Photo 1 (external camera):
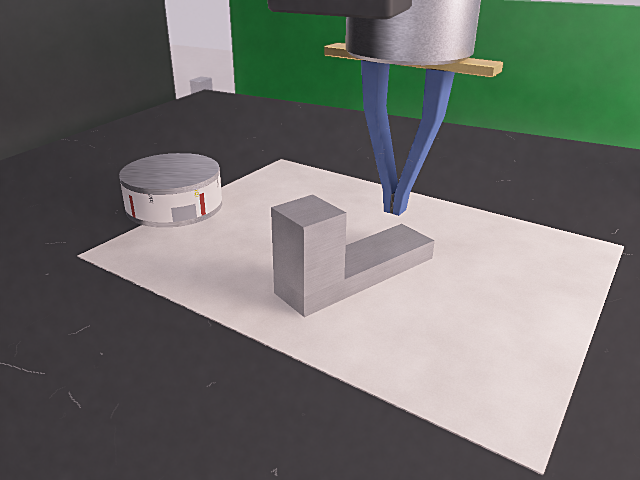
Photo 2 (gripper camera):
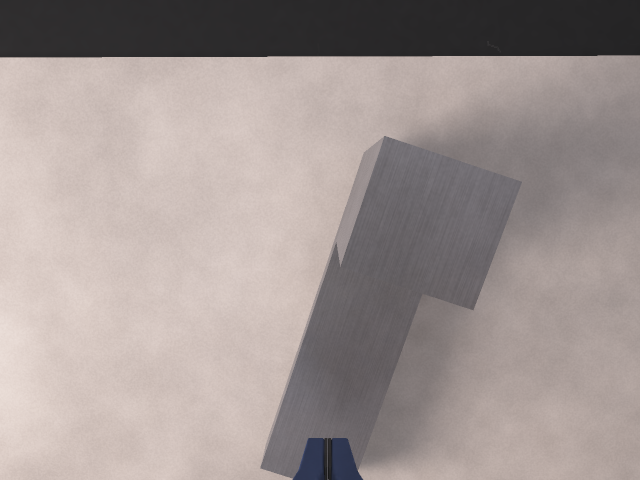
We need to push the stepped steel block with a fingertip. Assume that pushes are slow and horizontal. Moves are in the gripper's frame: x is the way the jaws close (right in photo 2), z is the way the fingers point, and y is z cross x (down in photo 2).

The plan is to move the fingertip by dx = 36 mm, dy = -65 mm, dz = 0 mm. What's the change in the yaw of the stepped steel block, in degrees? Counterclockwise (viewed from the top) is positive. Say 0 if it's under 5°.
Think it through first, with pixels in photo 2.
The push goes from [327, 457] to [451, 249].
In photo 2, it goes mostly up.
The center of mass is at [378, 281]. Projected to the push's height, it's at [385, 295].
The push's line passes right of the center of mass.
Pushing up, right of the center of mass, turns it counterclockwise.
Answer: 16

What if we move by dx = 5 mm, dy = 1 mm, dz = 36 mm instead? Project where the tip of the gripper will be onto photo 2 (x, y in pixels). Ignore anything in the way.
[340, 407]

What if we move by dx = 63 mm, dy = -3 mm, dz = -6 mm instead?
[543, 461]
